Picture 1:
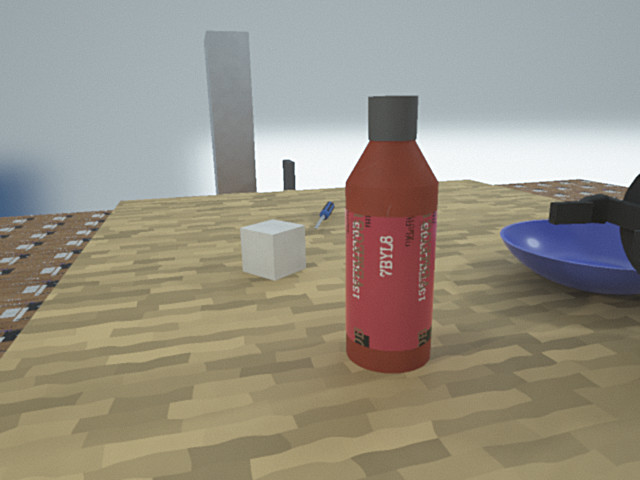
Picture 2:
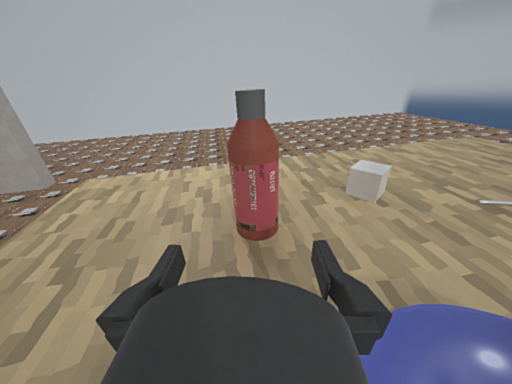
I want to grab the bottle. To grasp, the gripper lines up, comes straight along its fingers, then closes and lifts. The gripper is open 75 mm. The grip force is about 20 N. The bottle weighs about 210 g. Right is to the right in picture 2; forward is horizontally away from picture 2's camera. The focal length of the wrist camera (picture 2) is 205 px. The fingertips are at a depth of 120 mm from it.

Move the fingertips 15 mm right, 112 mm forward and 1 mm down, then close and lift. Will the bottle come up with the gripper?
No.

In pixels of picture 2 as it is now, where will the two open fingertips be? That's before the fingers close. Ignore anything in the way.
(229, 176) and (300, 173)

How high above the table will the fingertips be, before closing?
78 mm
